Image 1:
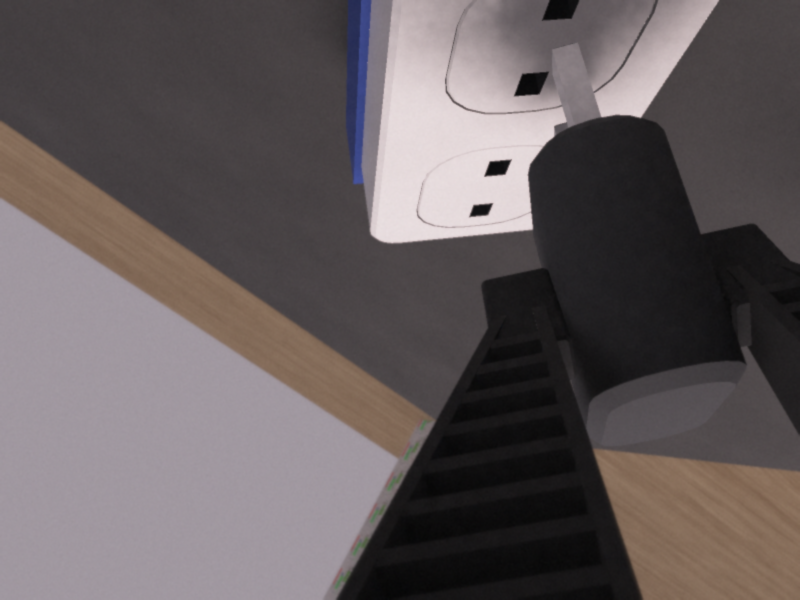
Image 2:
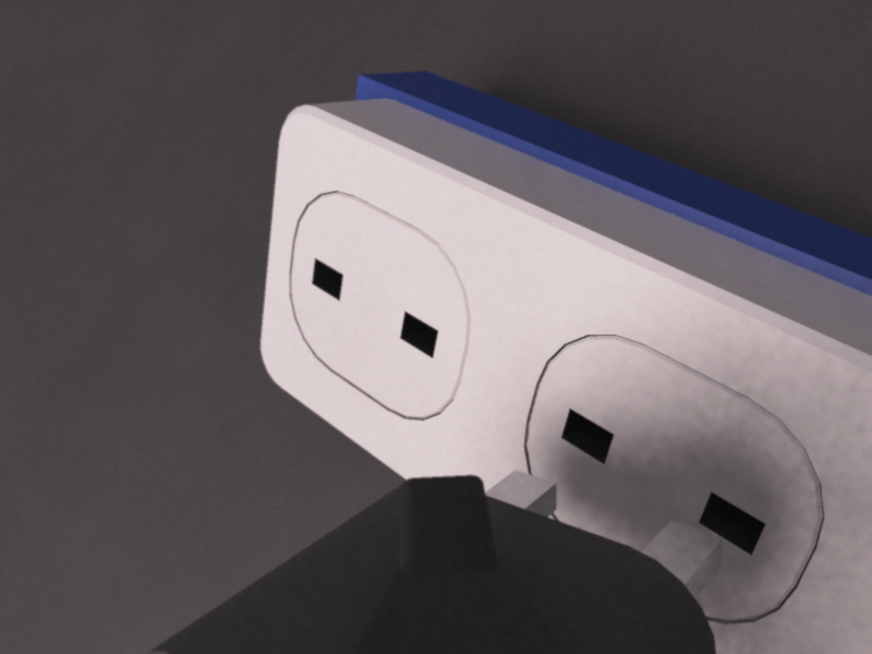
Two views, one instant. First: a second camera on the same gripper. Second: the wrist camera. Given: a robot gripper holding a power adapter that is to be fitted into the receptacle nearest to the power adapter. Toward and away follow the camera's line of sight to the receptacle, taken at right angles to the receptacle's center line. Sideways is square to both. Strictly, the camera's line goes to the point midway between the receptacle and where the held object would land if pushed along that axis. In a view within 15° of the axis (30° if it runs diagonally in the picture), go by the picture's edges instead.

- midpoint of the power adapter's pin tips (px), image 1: x=564, y=96
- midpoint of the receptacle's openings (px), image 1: x=545, y=47
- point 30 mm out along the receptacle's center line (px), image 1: x=581, y=205
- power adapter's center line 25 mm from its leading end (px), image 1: x=603, y=226
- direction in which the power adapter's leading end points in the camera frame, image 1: [-0.17, -0.91, 0.37]
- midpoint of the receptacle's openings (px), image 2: x=655, y=477
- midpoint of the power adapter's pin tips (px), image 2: x=612, y=512
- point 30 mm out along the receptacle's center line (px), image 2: x=520, y=579
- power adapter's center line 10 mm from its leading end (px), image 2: x=572, y=551
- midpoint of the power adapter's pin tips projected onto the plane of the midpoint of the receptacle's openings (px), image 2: x=650, y=484
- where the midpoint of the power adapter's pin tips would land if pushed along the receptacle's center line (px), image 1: x=552, y=48

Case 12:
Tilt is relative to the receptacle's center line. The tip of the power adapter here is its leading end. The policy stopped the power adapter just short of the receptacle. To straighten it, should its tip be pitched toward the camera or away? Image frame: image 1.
Its tip should be pitched toward the camera.

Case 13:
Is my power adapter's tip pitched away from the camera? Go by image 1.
Yes.

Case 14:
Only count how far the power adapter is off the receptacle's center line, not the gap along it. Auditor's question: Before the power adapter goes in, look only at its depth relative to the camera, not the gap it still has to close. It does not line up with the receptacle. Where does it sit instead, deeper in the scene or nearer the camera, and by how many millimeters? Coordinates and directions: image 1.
Deeper in the scene, 1 mm

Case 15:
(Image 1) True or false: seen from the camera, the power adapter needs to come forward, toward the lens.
True

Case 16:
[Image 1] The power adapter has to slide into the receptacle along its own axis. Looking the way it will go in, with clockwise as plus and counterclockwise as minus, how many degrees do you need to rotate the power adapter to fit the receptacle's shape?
+15°

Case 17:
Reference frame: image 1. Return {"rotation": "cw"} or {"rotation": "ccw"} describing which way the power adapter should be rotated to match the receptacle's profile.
{"rotation": "cw"}

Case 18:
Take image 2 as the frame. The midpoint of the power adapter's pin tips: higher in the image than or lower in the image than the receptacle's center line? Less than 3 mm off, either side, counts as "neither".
neither

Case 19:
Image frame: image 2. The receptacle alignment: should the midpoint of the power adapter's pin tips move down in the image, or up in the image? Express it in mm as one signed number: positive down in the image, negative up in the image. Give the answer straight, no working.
0
